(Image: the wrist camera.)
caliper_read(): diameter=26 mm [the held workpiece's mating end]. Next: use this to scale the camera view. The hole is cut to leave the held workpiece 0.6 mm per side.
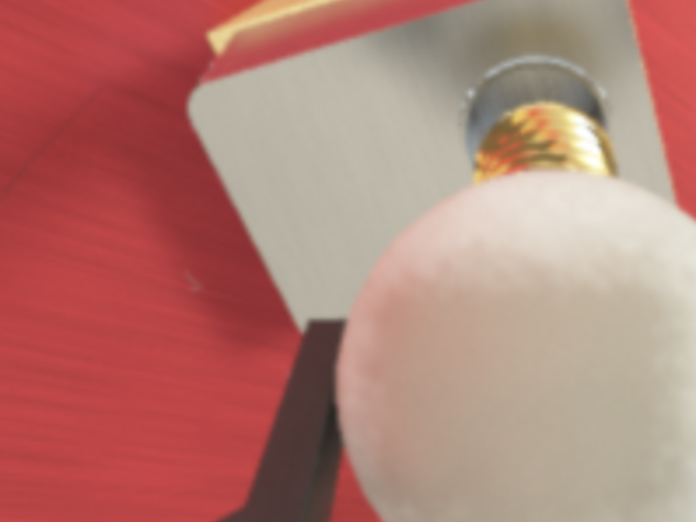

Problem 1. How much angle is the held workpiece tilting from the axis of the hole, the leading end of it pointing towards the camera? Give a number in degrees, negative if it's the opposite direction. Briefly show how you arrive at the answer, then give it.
Leading end at (545, 166)
50 mm back along its center line: (552, 342)
If it were straight, that would be at (557, 323)
The difference has a component of 19.0 px further from the camera
At about 5.87 px/mm, that's 19.0 / 5.87 = 3.2 mm
Its back end leans asin(3.2 / 50) = 4° that way, so its leading end points nearer to the camera
Final answer: 4

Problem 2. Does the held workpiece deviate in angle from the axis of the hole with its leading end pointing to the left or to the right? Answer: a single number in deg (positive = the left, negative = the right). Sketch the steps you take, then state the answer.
Leading end at (545, 166)
50 mm back along its center line: (552, 342)
If it were straight, that would be at (557, 323)
The difference has a component of 6.8 px to the left
At about 7.11 px/mm, that's 6.8 / 7.11 = 1.0 mm
Its back end leans asin(1.0 / 50) = 1° that way, so its leading end points to the right
Final answer: -1
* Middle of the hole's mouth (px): (536, 137)
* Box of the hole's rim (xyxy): [465, 67, 607, 201]
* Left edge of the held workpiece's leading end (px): (479, 171)
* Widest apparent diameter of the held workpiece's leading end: 132 px
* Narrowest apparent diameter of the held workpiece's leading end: 116 px
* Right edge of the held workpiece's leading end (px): (610, 162)
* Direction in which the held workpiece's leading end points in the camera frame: [-0.02, -0.64, 0.77]
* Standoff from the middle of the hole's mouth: 14.1 mm
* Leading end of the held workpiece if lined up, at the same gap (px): (538, 169)
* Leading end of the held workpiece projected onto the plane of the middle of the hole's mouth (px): (542, 134)
